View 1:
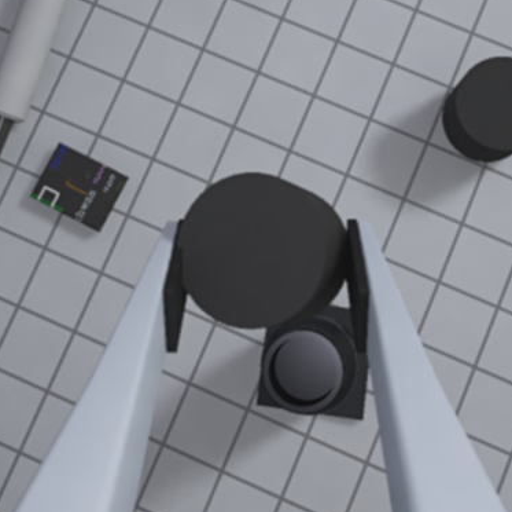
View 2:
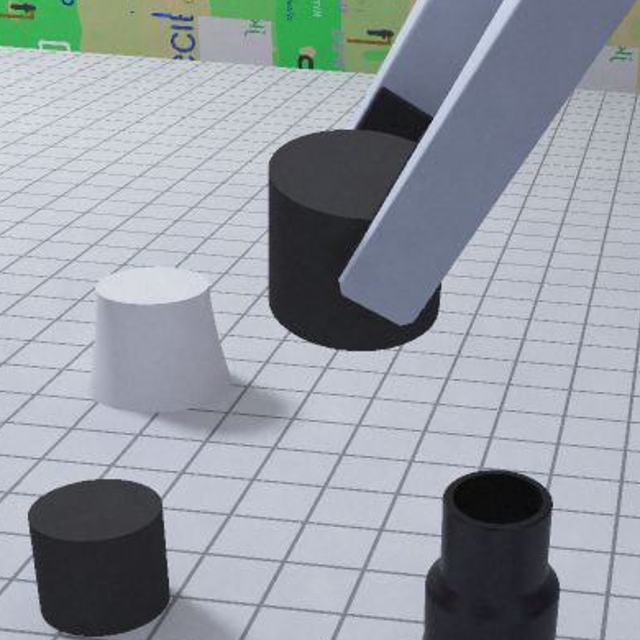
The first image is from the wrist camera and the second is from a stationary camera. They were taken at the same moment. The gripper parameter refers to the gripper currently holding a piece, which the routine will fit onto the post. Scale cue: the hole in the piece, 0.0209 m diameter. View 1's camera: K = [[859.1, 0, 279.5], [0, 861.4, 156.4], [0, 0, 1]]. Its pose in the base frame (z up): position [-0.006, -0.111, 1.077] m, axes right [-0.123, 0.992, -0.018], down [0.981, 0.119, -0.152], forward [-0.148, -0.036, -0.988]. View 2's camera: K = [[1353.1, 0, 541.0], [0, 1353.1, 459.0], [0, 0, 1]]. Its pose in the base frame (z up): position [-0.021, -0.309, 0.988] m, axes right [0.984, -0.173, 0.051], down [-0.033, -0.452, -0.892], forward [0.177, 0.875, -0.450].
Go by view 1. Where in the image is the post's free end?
[302, 371]
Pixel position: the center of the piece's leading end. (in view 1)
[283, 254]
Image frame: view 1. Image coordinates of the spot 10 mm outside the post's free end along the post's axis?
[298, 375]
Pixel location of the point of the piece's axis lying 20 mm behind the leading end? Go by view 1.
[253, 250]
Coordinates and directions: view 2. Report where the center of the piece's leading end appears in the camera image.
[354, 302]
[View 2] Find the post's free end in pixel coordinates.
[497, 498]
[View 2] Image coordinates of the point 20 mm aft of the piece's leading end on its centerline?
[360, 185]
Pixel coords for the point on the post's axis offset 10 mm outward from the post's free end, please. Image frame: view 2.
[500, 448]
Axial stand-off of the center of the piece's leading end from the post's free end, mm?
38.8 mm
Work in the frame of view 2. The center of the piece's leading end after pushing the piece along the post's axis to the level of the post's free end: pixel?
[356, 514]
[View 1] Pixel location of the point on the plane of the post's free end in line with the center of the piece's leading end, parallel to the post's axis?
[300, 262]
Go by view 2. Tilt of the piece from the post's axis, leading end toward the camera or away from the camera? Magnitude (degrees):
Away, 8°
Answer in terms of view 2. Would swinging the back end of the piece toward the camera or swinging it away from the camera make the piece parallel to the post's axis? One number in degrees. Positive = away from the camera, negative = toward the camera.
+8
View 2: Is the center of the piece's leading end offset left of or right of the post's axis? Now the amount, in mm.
Left, 23.8 mm
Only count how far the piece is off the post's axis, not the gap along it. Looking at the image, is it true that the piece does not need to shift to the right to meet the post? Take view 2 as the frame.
No
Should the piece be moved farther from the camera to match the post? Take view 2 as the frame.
Yes
